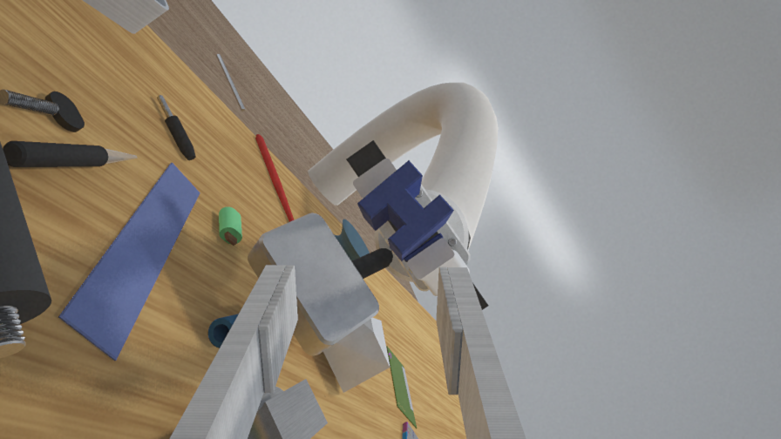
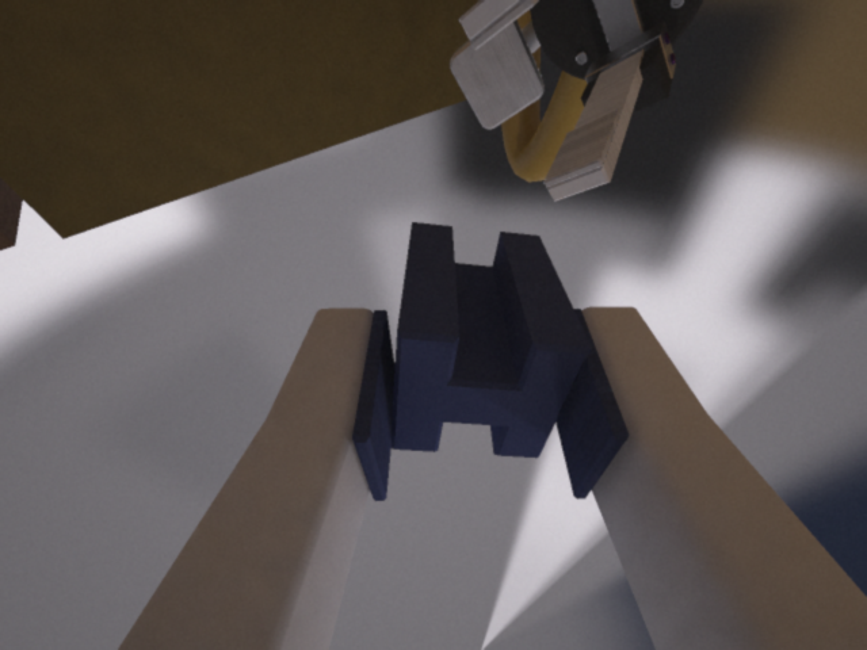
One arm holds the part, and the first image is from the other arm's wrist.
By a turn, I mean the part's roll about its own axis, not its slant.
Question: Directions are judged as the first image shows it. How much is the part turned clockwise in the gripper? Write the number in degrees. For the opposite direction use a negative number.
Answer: -7
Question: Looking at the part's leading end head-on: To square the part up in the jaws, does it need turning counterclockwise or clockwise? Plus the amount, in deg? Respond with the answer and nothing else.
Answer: clockwise, 7 deg
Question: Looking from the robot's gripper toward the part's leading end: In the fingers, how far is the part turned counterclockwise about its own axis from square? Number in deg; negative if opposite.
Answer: -7
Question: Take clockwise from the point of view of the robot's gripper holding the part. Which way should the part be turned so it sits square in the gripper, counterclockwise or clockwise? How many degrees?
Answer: counterclockwise, 7 deg
